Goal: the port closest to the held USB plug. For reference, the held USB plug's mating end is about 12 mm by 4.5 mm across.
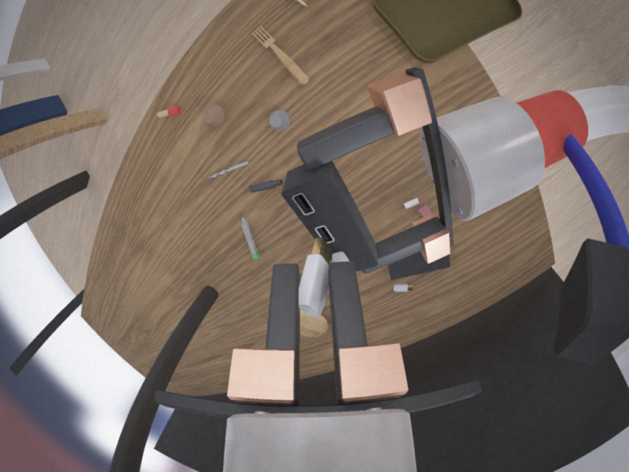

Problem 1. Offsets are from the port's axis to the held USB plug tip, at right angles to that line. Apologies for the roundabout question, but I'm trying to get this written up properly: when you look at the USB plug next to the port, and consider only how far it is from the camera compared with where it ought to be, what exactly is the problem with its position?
It's too close to the camera
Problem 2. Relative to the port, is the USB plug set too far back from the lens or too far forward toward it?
Too far forward toward the lens, 1.9 mm.
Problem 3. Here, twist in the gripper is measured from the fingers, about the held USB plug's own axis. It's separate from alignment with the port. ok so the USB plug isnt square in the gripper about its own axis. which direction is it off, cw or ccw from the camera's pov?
ccw
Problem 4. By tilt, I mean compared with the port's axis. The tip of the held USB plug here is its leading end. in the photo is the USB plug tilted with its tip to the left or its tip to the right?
right
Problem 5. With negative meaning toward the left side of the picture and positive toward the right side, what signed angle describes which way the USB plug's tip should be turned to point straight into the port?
-8°
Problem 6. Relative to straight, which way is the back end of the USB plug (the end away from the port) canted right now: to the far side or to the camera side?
Far side
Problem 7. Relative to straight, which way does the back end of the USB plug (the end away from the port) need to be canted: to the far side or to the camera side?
Camera side
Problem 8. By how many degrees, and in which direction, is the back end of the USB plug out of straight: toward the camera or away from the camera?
5°, away from the camera
